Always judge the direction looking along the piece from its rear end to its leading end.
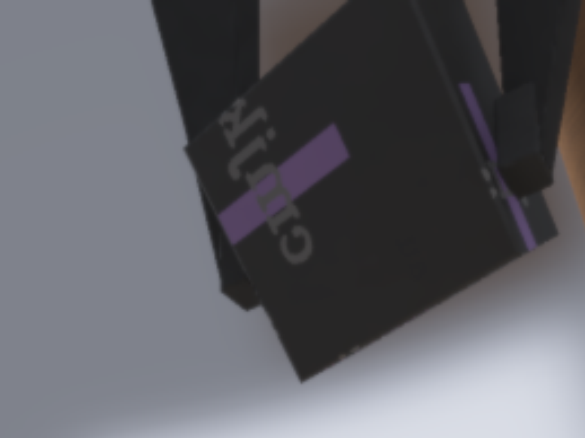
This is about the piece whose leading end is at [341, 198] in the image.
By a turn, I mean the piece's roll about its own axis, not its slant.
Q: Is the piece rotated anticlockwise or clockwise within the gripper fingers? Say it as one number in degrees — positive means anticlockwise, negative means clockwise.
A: -10.0
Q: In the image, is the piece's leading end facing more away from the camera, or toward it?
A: toward
